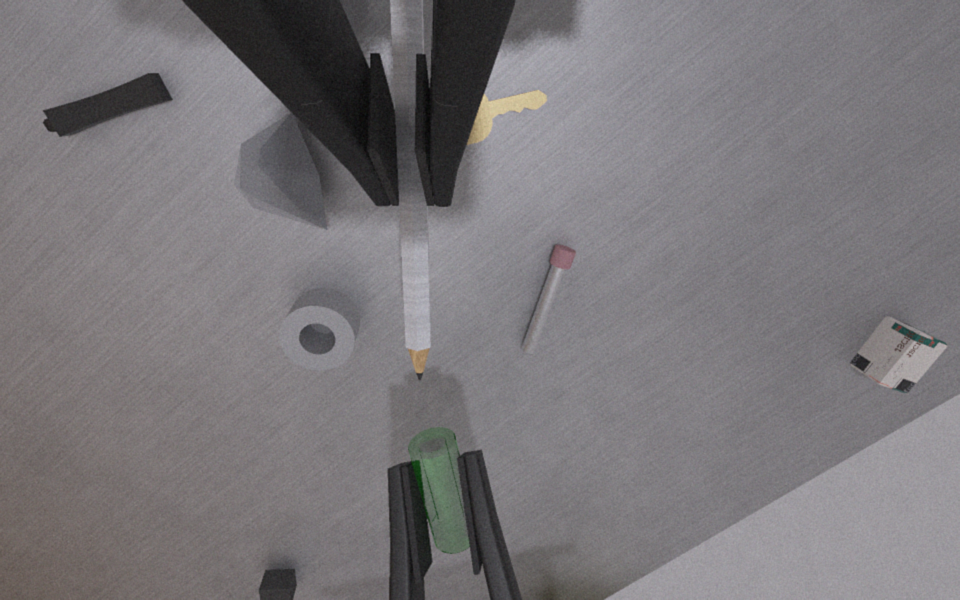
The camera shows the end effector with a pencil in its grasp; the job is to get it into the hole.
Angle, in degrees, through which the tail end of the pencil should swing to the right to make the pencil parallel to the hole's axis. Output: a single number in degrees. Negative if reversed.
-11
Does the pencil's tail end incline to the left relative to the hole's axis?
No
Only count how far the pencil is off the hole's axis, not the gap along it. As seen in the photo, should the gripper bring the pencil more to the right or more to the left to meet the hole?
It should bring it more to the left.
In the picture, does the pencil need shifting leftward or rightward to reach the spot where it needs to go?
It needs shifting leftward.
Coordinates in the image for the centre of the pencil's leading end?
[419, 379]
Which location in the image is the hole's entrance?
[431, 442]
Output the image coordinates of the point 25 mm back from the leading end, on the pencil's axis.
[417, 310]
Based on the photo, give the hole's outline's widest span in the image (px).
28
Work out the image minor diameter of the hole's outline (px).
17
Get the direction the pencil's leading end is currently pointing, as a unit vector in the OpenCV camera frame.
[-0.01, 0.93, 0.35]
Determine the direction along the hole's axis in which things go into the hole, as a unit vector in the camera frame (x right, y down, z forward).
[0.17, 0.91, 0.37]
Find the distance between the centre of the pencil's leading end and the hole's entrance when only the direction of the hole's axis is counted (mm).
25.2
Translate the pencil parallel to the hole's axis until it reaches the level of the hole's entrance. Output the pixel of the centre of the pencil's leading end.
[435, 440]
